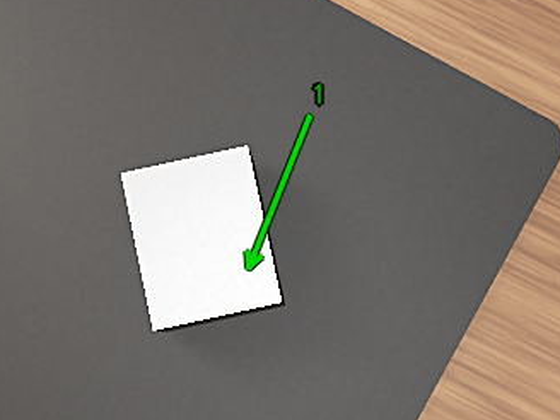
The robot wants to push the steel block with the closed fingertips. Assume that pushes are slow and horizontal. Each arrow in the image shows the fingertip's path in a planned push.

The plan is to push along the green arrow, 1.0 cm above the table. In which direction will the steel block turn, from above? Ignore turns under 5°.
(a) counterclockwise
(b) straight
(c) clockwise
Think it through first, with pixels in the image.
The push goes from [309, 116] to [248, 267].
In the image, it goes mostly down.
The center of mass is at [206, 241].
The push's line passes right of the center of mass.
Pushing down, right of the center of mass, turns it clockwise.
Answer: c
